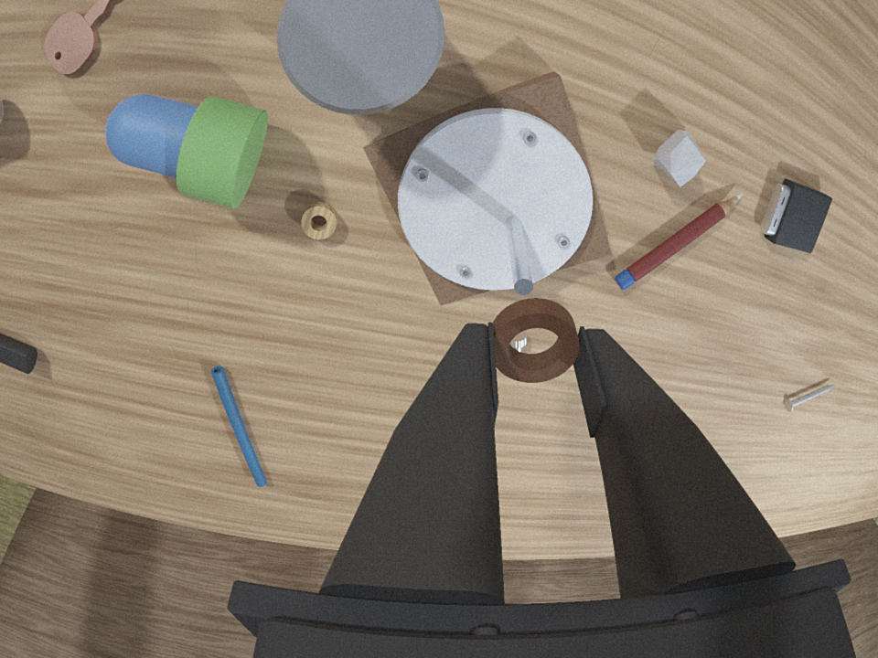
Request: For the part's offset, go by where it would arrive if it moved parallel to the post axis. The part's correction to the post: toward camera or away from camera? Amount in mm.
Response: Away from camera, 2 mm.
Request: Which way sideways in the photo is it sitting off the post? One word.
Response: right
